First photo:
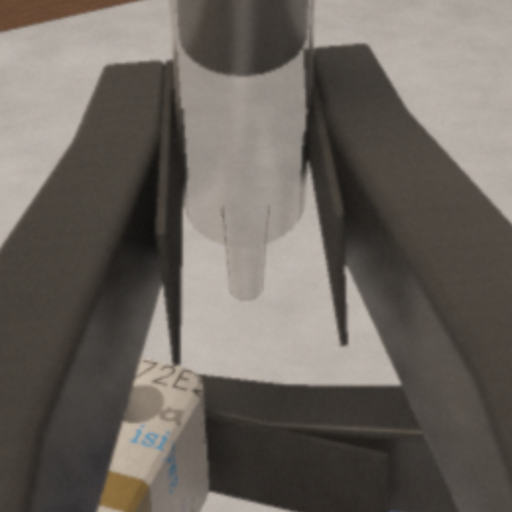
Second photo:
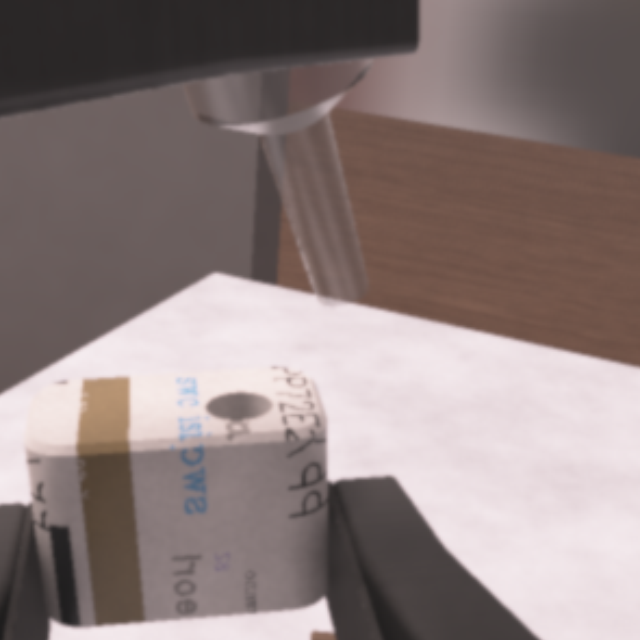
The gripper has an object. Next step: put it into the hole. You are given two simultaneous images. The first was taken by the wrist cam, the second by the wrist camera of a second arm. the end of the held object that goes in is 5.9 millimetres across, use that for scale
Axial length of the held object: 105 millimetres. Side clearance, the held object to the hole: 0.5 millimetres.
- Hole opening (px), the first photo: [138, 403]
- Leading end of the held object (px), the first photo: [246, 285]
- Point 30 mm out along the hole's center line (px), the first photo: [122, 221]
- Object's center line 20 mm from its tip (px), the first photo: [245, 193]
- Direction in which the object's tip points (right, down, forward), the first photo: [-0.07, 0.74, 0.67]
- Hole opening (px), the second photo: [239, 405]
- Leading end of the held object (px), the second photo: [343, 291]
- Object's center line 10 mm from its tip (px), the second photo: [312, 189]
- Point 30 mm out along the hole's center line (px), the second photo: [226, 106]
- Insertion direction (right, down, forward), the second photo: [0.01, 0.90, 0.44]
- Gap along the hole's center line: 16 mm
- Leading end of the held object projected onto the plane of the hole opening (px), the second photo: [343, 455]
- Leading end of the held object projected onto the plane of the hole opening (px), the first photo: [249, 377]
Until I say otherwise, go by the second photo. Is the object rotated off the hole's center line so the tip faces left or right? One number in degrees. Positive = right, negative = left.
15
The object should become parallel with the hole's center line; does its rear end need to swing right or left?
Right
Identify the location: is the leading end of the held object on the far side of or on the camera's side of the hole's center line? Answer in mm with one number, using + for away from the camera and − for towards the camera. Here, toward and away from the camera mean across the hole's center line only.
-11
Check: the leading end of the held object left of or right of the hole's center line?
Right
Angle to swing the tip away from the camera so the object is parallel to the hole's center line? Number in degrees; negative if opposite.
-9
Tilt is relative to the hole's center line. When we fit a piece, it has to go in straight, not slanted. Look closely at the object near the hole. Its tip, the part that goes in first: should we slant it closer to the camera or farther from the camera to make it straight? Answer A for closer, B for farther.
A
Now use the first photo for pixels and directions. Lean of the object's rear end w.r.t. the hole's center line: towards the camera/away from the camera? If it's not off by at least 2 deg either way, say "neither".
Towards
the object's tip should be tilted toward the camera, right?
yes
